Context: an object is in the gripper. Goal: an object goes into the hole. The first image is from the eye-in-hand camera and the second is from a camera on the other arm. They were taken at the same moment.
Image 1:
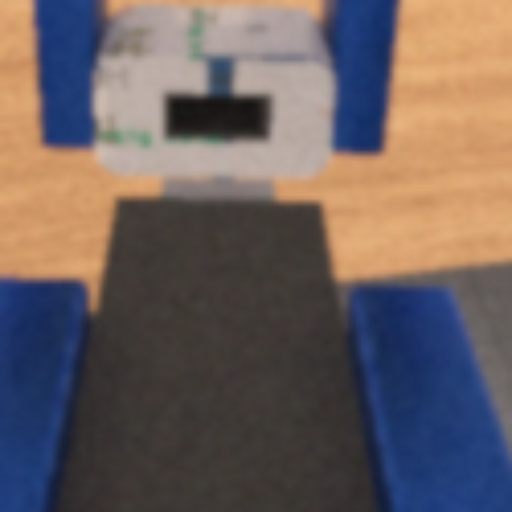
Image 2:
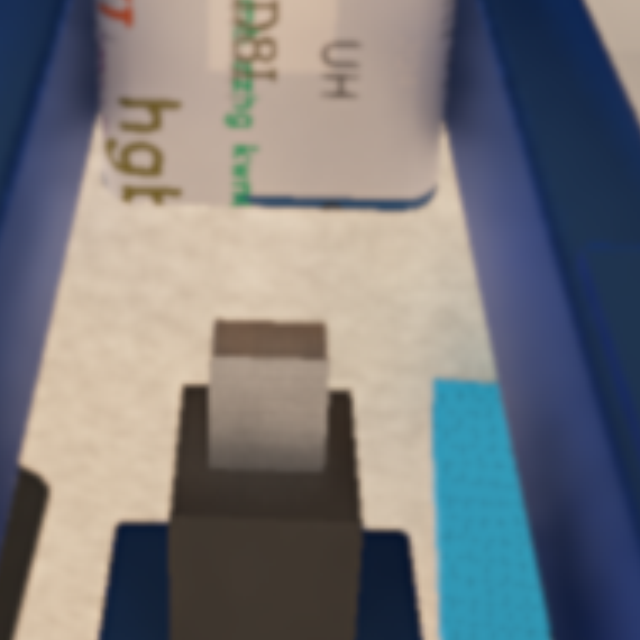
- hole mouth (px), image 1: (217, 117)
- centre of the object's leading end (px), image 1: (217, 197)
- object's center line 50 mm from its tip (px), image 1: (215, 458)
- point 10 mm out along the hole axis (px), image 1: (217, 144)
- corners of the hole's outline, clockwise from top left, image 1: (169, 97), (267, 99), (265, 136), (169, 134)
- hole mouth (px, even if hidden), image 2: (275, 148)
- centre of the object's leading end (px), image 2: (269, 339)
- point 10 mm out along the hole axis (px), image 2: (272, 224)
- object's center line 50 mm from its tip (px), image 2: (260, 632)
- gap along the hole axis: 26 mm
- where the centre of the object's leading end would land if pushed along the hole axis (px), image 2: (275, 149)
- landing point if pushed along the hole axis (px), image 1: (218, 116)
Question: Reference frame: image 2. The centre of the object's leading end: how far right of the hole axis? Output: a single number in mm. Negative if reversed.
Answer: 0
